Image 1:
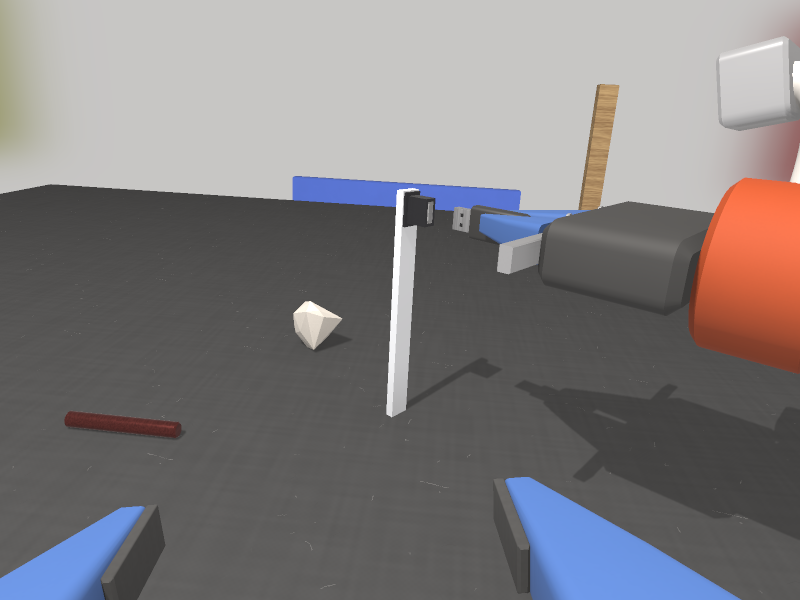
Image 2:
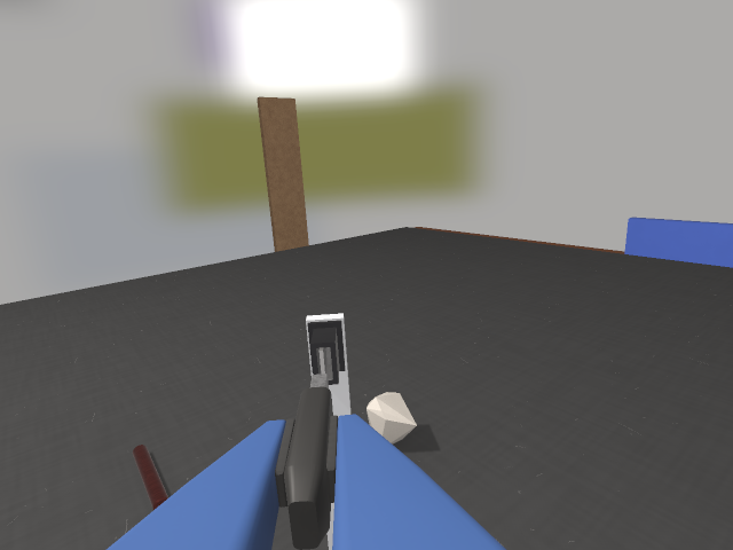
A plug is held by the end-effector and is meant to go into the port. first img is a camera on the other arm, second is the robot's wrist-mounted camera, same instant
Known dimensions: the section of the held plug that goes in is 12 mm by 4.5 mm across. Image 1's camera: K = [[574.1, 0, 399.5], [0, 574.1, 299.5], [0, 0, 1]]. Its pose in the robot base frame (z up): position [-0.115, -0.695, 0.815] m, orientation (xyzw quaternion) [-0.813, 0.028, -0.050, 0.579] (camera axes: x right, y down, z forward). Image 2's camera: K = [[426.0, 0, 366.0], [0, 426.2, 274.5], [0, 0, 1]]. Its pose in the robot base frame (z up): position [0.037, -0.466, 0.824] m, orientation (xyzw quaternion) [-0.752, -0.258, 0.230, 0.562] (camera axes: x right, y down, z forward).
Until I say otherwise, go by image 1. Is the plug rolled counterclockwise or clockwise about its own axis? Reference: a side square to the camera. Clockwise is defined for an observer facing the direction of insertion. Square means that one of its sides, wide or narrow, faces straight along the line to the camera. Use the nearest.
counterclockwise
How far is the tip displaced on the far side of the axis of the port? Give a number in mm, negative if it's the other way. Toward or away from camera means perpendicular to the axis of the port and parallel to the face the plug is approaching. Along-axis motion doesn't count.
0.0
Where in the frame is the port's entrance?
(430, 212)
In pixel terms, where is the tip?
(455, 217)
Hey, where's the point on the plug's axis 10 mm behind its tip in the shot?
(470, 221)
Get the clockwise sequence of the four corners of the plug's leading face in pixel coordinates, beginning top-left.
(453, 207), (458, 206), (456, 228), (452, 229)
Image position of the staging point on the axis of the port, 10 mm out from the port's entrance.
(444, 215)
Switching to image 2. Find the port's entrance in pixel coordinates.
(324, 364)
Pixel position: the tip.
(321, 391)
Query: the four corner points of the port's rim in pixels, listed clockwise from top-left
(316, 348), (330, 347), (333, 380), (319, 381)
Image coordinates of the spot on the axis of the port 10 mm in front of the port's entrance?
(323, 378)
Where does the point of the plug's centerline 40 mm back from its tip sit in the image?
(308, 493)
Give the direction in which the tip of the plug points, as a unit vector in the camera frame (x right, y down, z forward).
[-0.03, -0.27, 0.96]
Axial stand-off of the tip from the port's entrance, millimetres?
17.6 mm
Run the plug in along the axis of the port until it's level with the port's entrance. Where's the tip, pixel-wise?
(324, 364)
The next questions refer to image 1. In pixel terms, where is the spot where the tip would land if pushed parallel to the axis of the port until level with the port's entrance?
(430, 212)
